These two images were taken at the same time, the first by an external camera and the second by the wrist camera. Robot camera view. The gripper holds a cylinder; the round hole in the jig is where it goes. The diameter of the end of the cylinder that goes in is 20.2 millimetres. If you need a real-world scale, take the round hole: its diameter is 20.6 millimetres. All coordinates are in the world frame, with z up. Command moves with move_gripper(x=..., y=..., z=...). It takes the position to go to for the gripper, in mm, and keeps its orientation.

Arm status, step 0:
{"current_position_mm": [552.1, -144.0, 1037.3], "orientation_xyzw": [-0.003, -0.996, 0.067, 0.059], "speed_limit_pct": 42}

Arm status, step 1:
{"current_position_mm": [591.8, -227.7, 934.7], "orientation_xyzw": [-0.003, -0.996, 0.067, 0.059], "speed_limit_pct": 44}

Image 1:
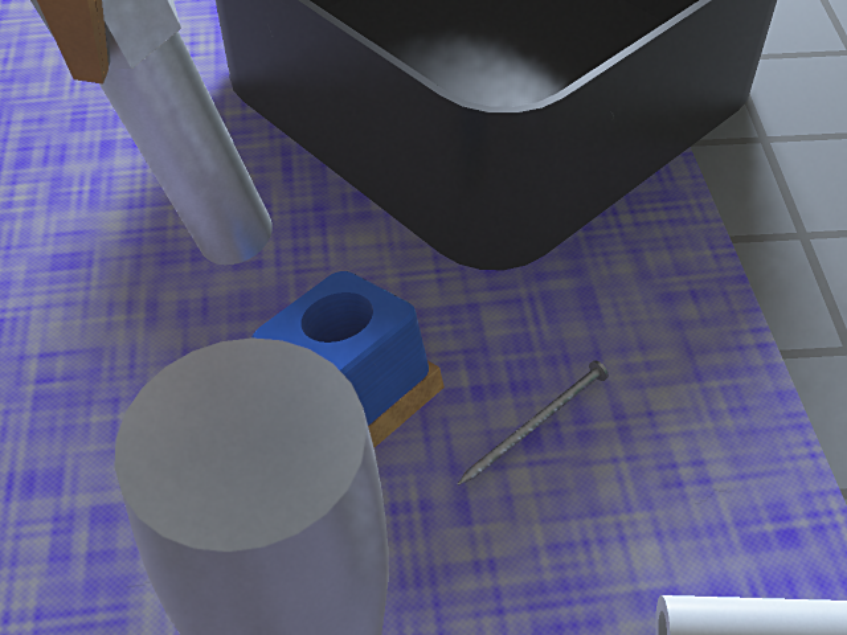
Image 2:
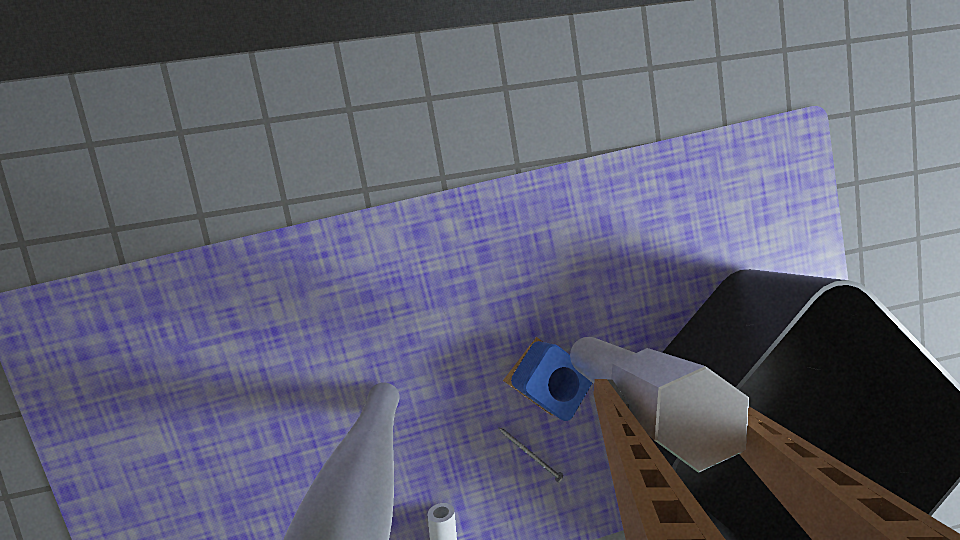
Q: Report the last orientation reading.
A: [-0.003, -0.996, 0.067, 0.059]
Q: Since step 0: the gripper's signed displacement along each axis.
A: [39.7, -83.7, -102.6]
